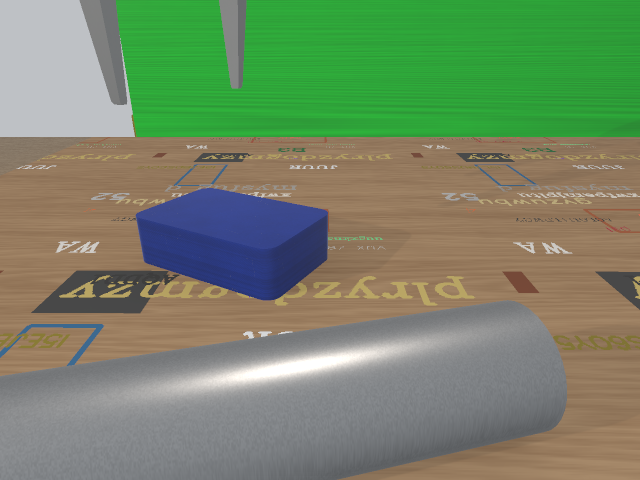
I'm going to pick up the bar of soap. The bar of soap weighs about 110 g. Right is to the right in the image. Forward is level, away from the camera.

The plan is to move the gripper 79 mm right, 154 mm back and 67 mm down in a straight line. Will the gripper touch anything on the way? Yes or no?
Yes
